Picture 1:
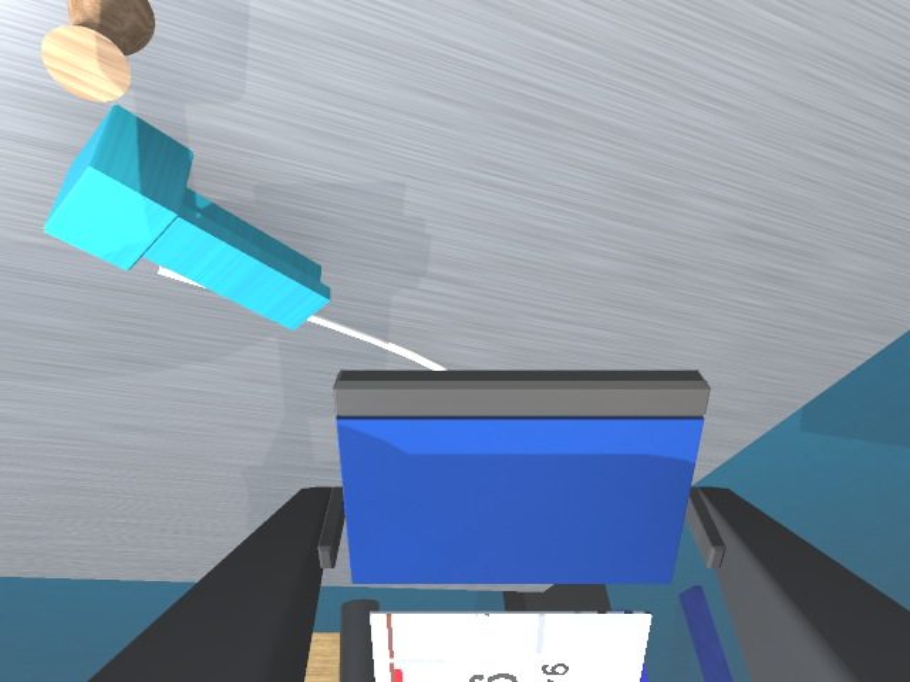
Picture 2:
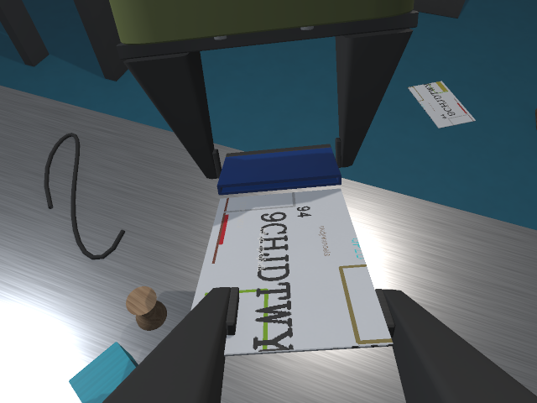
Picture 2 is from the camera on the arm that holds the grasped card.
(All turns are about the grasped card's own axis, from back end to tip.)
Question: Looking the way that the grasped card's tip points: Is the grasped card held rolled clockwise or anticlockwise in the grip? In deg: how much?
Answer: 6 deg anticlockwise
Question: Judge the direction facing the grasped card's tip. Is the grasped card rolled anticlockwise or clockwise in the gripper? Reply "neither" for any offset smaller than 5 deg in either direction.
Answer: clockwise
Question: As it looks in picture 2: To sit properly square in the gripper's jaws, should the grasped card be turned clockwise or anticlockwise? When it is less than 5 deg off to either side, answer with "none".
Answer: clockwise
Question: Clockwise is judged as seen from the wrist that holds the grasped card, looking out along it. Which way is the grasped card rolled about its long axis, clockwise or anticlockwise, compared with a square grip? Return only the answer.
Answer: anticlockwise
